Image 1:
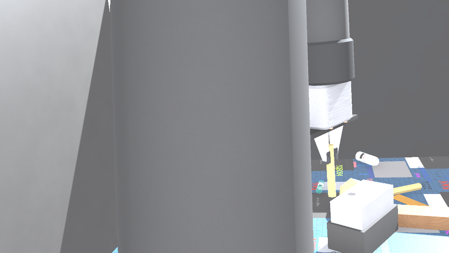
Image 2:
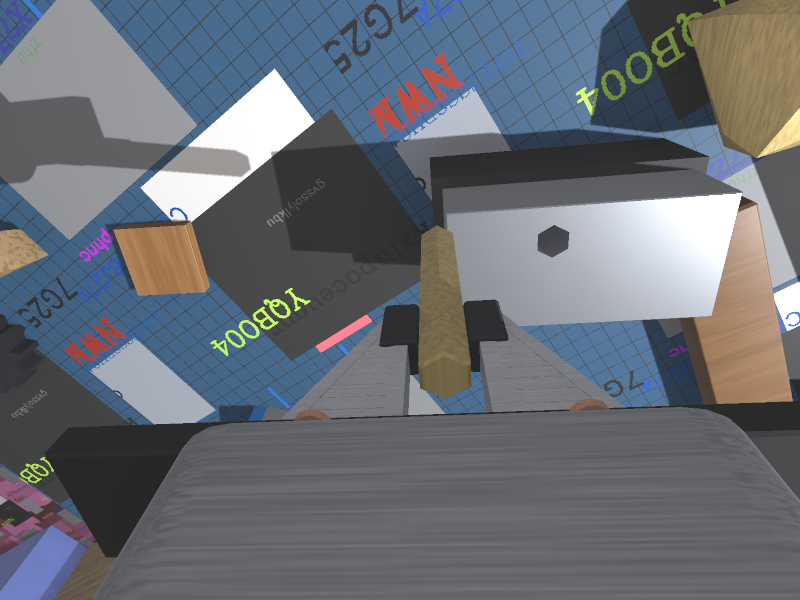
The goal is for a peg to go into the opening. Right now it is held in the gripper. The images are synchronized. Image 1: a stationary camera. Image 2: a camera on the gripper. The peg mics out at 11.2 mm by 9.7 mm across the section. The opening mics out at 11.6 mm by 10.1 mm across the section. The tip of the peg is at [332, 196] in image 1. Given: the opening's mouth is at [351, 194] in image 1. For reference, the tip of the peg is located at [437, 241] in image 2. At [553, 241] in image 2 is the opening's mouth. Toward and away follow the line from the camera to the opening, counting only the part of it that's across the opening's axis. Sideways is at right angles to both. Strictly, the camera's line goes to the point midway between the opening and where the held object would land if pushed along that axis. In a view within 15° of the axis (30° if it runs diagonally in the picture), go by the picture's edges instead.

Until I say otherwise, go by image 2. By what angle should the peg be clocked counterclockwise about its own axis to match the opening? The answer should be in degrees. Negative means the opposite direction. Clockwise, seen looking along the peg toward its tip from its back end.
0
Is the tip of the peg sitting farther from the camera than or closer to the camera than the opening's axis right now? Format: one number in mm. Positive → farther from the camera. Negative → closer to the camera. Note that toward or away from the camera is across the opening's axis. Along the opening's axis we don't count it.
-18
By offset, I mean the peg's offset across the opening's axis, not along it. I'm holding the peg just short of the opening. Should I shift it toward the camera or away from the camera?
I should shift it away from the camera.
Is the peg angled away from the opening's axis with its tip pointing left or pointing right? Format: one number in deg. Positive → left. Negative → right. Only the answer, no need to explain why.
0
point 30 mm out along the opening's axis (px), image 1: [350, 173]
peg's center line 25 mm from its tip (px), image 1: [331, 177]
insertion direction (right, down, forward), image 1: [0.10, 0.97, 0.22]
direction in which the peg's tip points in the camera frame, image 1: [0.11, 0.97, 0.22]
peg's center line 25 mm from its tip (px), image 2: [439, 276]
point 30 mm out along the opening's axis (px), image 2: [578, 281]
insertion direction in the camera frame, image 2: [0.04, -0.47, 0.88]
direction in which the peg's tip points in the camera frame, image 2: [0.05, -0.47, 0.88]
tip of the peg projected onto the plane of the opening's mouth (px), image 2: [436, 231]
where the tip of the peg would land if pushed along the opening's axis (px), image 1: [332, 202]
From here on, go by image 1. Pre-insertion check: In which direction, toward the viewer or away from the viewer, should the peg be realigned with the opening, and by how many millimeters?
Away from the viewer, 30 mm
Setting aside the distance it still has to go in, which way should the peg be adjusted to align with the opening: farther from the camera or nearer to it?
Farther
